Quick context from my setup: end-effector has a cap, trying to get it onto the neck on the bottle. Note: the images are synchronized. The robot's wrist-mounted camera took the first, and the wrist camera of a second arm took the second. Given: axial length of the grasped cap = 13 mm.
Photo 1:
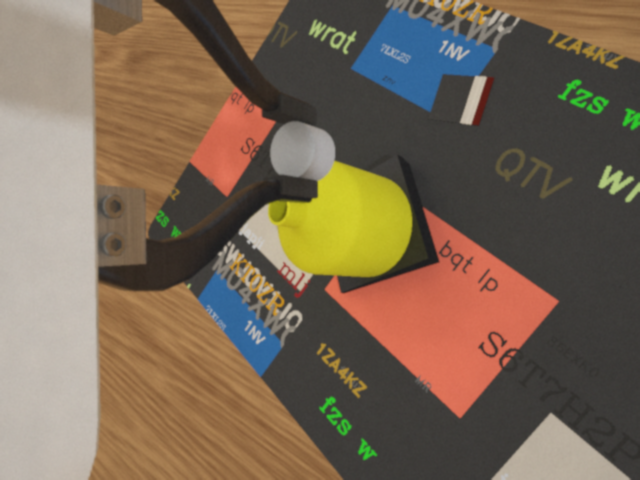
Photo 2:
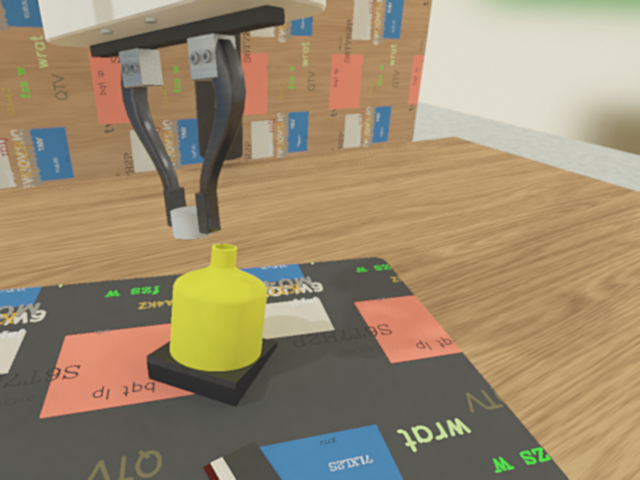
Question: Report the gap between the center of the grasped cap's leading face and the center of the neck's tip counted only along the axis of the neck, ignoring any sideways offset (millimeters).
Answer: 15.0
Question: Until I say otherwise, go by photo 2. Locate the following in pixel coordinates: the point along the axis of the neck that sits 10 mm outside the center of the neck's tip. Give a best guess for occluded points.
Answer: (226, 230)
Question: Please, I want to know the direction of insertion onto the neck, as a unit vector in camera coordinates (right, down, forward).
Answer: [-0.13, 0.96, 0.23]
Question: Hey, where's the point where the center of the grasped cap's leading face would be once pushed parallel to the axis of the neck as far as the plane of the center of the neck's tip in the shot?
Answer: (192, 262)
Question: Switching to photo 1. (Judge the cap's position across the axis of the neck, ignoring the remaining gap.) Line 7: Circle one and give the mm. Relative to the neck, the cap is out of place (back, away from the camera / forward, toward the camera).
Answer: Forward, toward the camera, 29.4 mm
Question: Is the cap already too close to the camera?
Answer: Yes
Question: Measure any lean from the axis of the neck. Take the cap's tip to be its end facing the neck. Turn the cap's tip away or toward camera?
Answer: toward
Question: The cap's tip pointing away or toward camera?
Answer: away
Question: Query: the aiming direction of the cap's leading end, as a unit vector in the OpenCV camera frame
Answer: [0.57, -0.01, 0.82]
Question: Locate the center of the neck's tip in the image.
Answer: (278, 209)
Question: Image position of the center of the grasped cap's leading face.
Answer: (313, 155)
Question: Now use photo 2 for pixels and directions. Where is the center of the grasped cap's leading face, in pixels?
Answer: (193, 234)
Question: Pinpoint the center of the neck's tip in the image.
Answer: (224, 246)
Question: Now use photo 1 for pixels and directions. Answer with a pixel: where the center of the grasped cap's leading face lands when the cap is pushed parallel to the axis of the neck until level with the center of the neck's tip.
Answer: (339, 164)
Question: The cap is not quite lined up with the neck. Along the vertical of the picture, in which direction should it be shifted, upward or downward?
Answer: Downward
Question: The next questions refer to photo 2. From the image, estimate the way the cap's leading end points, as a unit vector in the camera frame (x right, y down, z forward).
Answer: [0.04, 0.96, 0.28]
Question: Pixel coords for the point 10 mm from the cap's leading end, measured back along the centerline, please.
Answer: (191, 215)
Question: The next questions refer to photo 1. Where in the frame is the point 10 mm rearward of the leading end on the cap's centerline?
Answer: (296, 151)
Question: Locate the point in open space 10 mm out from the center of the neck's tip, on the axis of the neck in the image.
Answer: (260, 205)
